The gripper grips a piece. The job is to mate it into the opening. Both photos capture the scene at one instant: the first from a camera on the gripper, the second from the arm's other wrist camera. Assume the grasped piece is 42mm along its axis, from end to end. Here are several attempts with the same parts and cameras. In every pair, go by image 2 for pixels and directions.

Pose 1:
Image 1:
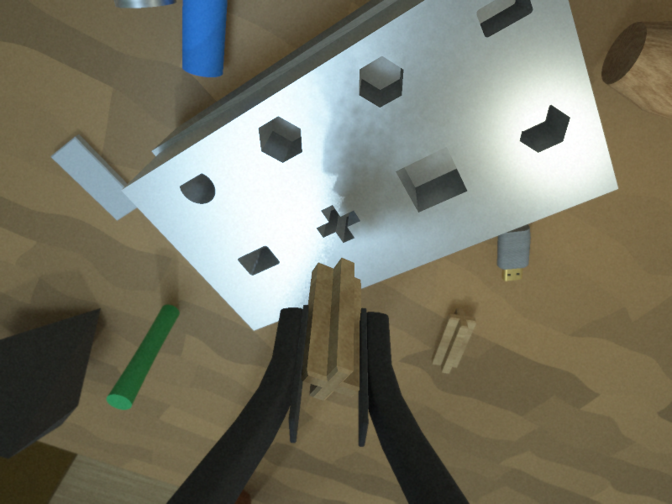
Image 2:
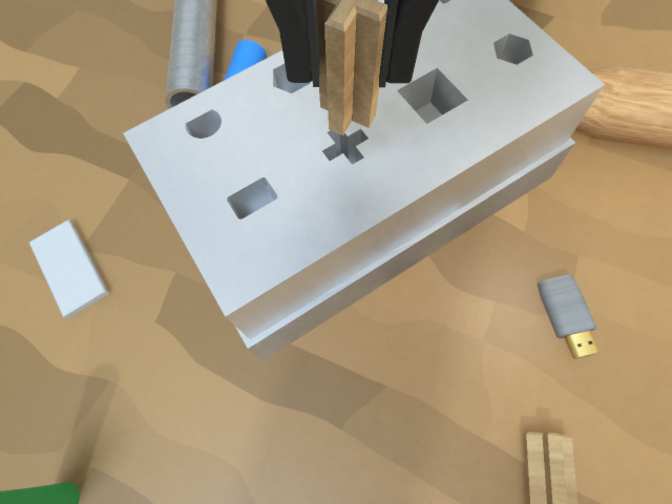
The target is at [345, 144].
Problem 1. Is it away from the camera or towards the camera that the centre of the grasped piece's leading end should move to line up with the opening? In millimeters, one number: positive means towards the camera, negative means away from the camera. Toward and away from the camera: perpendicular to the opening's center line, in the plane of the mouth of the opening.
-4.8

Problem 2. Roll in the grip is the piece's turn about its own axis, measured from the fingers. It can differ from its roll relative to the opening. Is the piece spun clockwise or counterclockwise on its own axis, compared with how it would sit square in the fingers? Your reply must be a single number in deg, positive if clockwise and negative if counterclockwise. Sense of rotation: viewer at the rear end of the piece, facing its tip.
26

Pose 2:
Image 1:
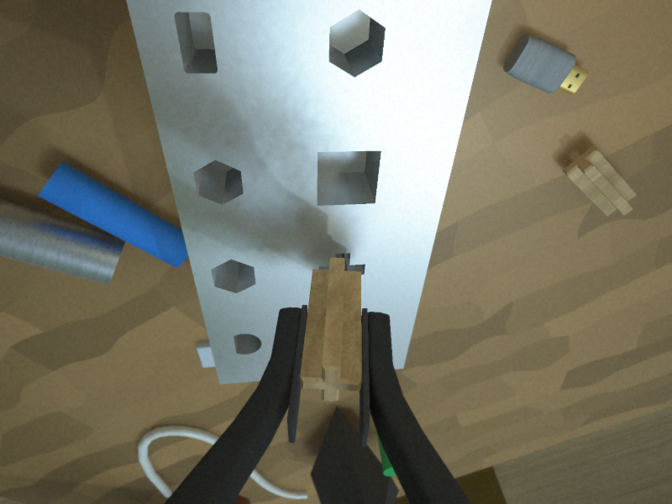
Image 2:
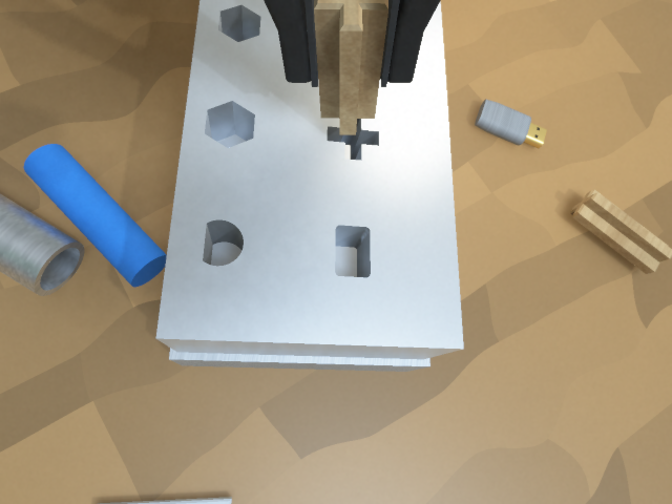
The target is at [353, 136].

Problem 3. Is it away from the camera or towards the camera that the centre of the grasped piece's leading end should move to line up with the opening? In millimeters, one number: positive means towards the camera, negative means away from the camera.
3.2

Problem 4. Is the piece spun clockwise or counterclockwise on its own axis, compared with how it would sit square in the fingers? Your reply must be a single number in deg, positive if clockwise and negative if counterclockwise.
0

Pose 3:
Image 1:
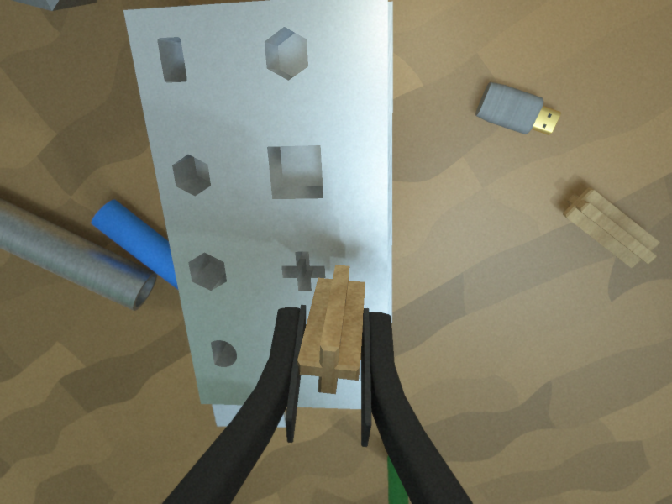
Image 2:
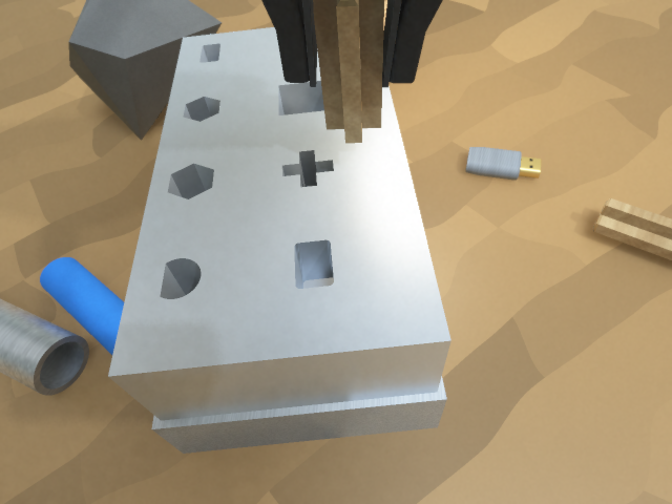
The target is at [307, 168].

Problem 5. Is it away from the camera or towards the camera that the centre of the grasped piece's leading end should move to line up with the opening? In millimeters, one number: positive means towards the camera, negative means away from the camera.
1.4

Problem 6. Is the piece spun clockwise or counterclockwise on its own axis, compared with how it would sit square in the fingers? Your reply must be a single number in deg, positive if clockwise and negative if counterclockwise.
0

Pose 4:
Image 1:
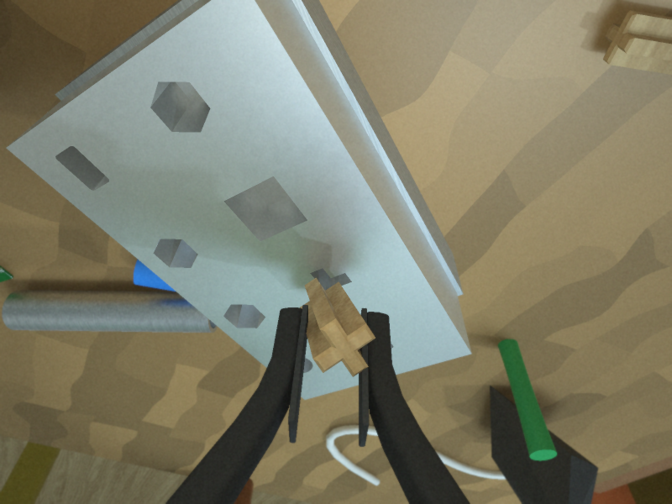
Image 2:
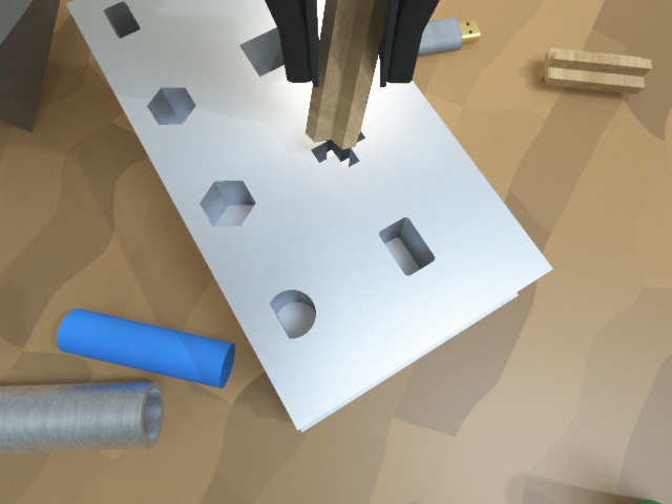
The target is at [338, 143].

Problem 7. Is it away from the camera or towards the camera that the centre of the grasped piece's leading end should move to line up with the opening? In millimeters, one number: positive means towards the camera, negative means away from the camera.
-0.8

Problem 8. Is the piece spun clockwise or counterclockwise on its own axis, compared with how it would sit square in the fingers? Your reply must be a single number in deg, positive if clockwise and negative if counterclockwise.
-35

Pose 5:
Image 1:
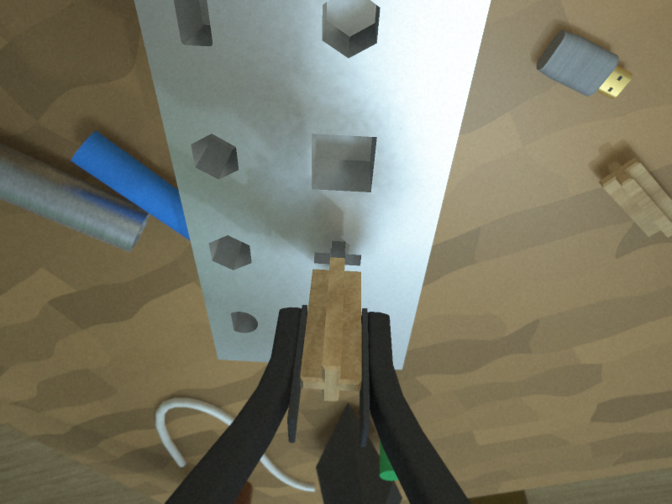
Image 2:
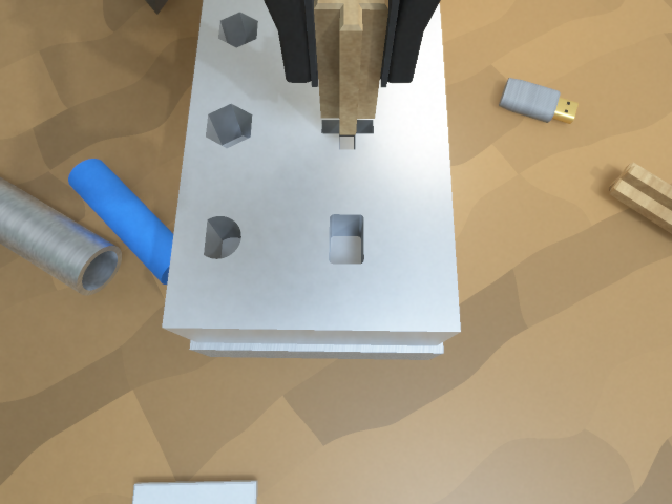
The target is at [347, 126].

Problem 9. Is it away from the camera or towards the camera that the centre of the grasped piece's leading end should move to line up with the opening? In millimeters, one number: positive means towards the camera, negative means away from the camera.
0.0

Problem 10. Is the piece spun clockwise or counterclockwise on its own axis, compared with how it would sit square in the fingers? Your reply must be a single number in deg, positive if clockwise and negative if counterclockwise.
0

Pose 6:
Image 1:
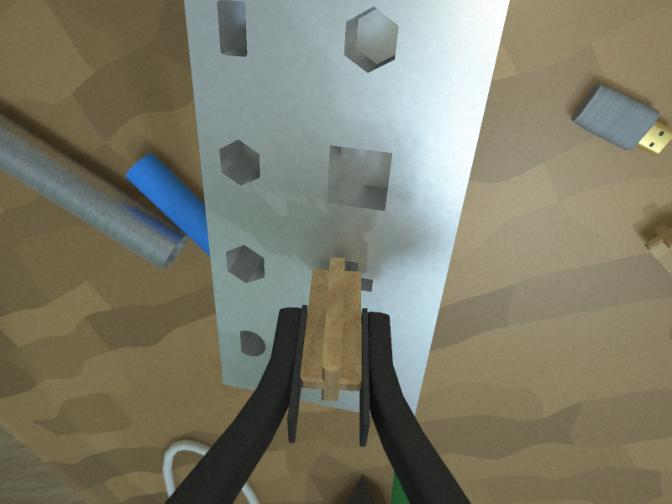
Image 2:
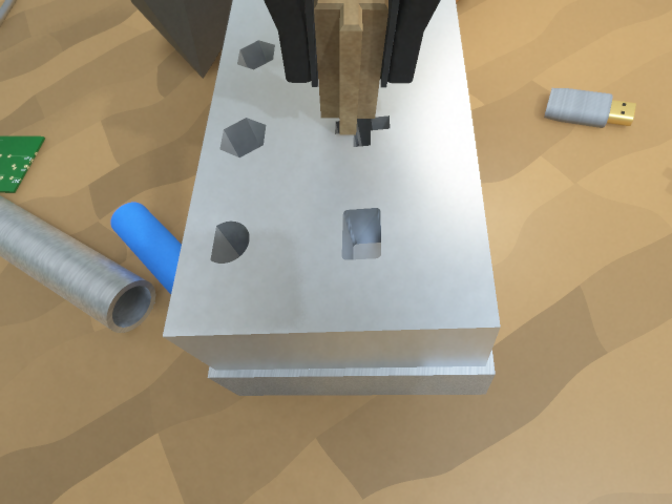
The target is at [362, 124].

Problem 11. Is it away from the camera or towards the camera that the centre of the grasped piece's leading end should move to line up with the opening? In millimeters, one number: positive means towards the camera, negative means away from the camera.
4.2

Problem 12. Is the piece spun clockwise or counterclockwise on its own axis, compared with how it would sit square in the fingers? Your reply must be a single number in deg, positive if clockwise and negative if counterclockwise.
0
